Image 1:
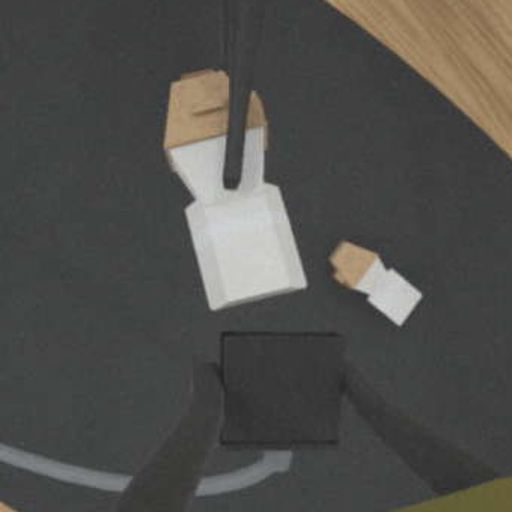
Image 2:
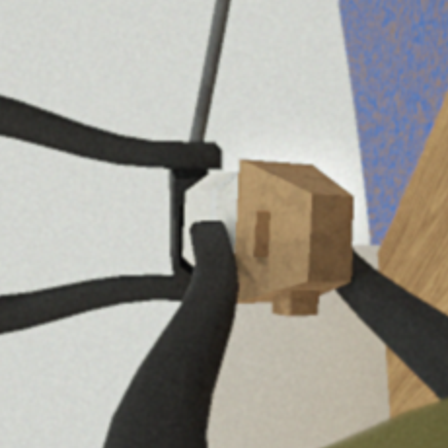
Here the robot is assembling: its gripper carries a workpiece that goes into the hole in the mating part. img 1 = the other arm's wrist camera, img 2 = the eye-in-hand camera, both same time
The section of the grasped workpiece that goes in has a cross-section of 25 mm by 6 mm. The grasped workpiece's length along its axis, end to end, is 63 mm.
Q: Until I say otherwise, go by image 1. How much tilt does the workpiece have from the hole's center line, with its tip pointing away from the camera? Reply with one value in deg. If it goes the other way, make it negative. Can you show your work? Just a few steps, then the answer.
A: If it were straight, the workpiece would be seen about 87° from end-on
It's seen about 101° from end-on
Its tail end leans 101 - 87 = 14° away from the camera, so its tip points towards the camera
Final answer: -14

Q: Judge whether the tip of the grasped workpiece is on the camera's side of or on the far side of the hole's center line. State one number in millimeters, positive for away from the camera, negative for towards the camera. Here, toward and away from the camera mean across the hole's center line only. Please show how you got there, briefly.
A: Image 1: tip at (259, 296), hole at (282, 333)
Image 2: tip at (195, 224), hole at (193, 236)
Let g be the gap along the axis, d the offset away from image 1's camera, and s the offset to the right in image 1
s ≈ -5.8 mm
In image 1 it looks 8.9 mm out along the axis: 0.99 g + 0.12 d = 8.9
In image 2 it looks 1.3 mm across the axis (right is positive): 0.92 d - 0.38 s = 1.3
Solving: g = 9.1 mm, d = -1.0 mm
Final answer: -1.0

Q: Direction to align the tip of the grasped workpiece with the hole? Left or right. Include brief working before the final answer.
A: Tip at (259, 296), hole at (282, 333)
Gap along the axis ≈ 9.1 mm
Pushed straight in, it lands at (258, 333)
Its miss has a component of 23.3 px left
Scale that way ≈ 4.02 px/mm
Offset = 23.3 / 4.02 = 5.8 mm
Final answer: Right

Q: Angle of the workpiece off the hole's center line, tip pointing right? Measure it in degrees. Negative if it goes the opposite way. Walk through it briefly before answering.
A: Tip at (259, 296)
50 mm back along its center line: (210, 122)
If it were straight, that would be at (259, 97)
The difference has a component of 52.0 px left
At about 3.88 px/mm, that's 52.0 / 3.88 = 13.4 mm
Its tail end leans asin(13.4 / 50) = 16° that way, so its tip points right
Final answer: 16
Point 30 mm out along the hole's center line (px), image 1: (283, 212)
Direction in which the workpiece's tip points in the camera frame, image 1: [0.23, 0.97, -0.10]
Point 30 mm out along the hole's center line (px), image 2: (203, 277)
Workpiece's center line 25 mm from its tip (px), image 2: (237, 228)
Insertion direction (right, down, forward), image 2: [0.00, -0.29, 0.96]
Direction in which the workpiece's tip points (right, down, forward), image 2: [-0.28, -0.05, 0.96]
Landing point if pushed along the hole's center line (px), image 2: (192, 214)
